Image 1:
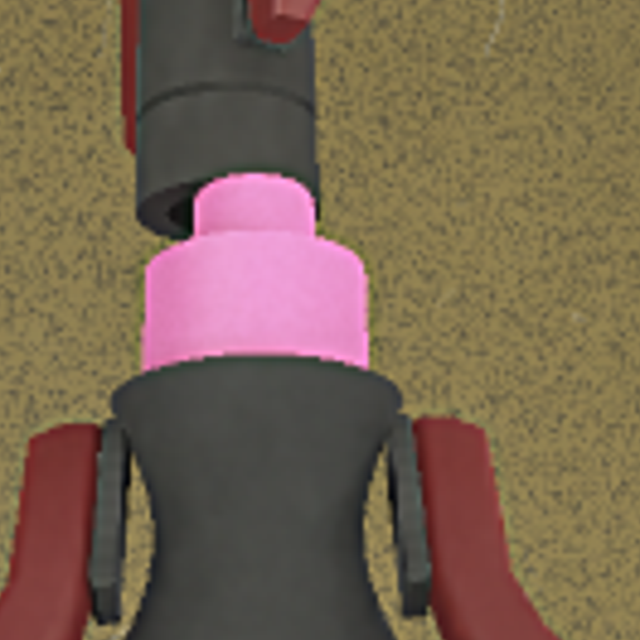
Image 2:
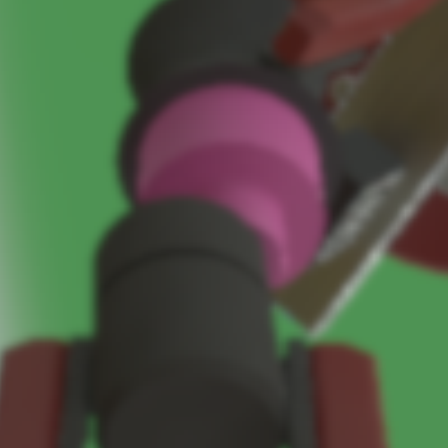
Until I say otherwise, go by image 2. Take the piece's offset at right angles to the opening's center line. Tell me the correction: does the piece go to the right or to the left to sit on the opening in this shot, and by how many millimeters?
To the left, 5 millimeters
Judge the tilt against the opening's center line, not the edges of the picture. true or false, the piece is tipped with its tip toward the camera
true
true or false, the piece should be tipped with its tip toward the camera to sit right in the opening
false
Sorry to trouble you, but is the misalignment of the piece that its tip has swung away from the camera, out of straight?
No
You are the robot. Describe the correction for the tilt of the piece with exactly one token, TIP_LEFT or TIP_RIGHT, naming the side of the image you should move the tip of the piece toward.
TIP_RIGHT
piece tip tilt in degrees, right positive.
-3
